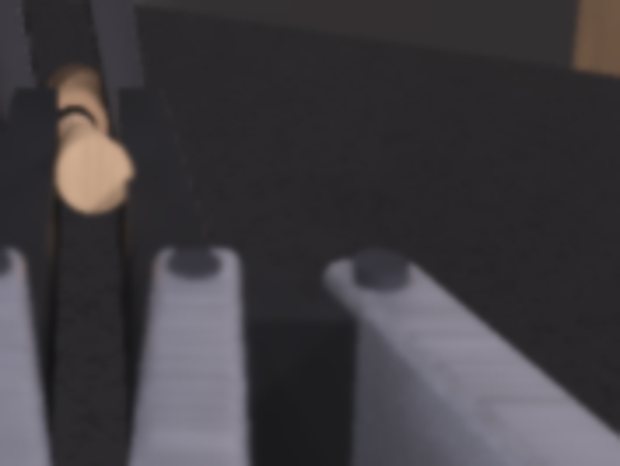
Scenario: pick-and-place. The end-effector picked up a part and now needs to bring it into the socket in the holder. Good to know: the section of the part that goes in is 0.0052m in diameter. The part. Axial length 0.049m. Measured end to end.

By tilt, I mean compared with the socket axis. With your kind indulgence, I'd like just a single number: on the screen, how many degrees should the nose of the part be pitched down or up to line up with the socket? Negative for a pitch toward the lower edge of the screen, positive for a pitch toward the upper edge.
+7°
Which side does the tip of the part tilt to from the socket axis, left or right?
left
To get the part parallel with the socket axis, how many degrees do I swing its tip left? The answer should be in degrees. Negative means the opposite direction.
-3
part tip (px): [75, 133]
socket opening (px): [74, 127]
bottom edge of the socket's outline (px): [74, 148]
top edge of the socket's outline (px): [74, 106]
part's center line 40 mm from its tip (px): [89, 165]
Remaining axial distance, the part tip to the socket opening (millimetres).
Hard to tell when looking along the axis: probably 1 to 21 mm. A look from the side would settle it.
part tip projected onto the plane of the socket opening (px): [75, 126]
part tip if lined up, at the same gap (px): [73, 133]
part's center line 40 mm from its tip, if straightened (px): [71, 213]
